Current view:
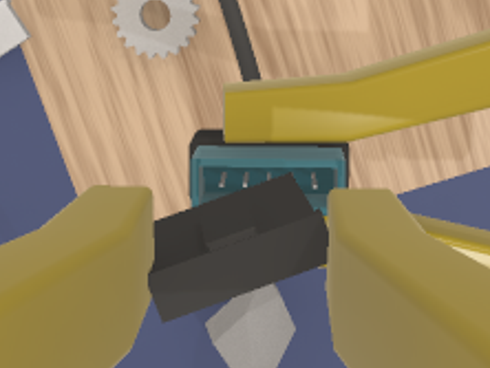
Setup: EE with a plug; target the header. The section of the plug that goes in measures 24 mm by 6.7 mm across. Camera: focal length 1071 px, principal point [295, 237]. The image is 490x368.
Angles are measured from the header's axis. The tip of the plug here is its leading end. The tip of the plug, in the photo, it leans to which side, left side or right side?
left
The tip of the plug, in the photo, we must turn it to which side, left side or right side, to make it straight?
right
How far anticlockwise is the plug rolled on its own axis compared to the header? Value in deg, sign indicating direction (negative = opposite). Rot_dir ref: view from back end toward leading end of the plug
+19
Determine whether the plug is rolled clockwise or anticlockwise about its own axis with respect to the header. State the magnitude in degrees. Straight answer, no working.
19° anticlockwise
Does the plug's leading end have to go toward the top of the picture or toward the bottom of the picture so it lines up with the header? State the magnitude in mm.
0.6 mm up
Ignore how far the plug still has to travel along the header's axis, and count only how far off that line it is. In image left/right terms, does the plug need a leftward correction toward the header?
No
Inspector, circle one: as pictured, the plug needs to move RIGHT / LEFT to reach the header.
Right
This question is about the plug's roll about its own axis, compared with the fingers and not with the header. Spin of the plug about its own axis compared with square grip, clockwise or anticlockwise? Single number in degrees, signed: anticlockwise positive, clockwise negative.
+19
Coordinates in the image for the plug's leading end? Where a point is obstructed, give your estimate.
[227, 215]
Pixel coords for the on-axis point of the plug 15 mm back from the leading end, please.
[234, 239]
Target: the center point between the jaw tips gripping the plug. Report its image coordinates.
[240, 242]
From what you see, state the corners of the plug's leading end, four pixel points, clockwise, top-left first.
[150, 221], [290, 171], [303, 209], [164, 259]
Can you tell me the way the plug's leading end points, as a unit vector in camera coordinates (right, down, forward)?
[-0.13, -0.26, 0.96]
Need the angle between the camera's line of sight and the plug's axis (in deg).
14
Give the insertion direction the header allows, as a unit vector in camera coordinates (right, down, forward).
[-0.01, -0.26, 0.97]
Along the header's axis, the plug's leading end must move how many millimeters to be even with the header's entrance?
Can't tell exactly from nearly end-on: about 14 to 34 mm. A look from the side would help.
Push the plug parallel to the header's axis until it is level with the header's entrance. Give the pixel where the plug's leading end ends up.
[232, 191]
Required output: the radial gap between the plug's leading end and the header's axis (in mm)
6.4
